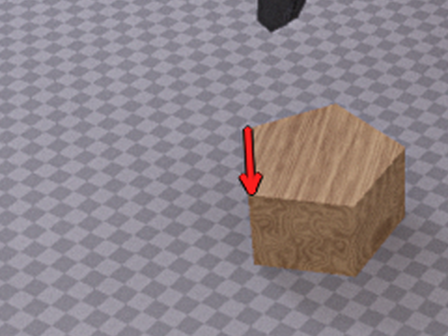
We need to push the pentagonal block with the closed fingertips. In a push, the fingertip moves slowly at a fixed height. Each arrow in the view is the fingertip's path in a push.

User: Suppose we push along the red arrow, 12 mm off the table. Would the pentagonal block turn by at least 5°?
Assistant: Yes
